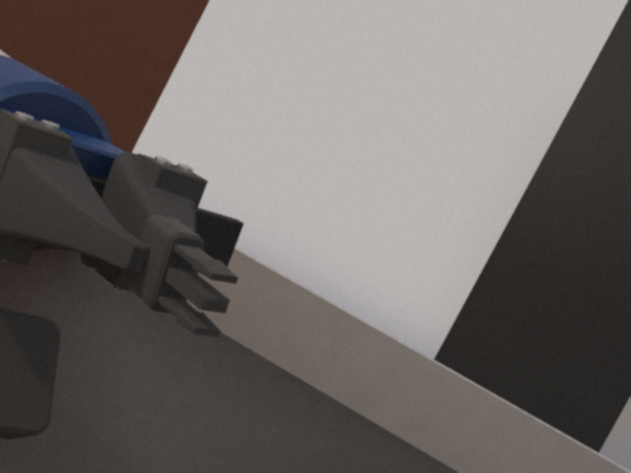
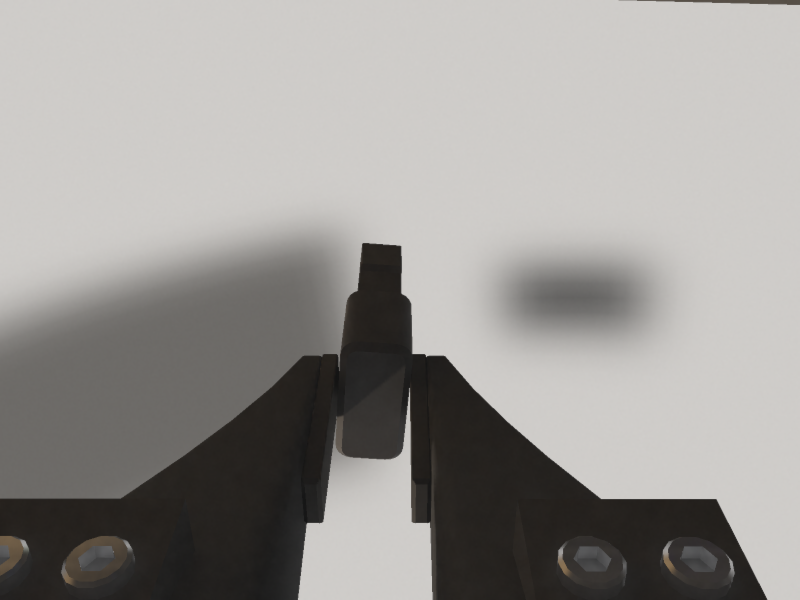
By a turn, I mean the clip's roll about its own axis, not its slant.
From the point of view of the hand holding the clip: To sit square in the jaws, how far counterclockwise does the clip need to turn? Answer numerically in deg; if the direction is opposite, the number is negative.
5
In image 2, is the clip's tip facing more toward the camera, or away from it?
away
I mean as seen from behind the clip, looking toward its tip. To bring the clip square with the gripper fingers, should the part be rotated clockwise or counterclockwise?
counterclockwise
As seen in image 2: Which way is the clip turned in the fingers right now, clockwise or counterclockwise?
clockwise
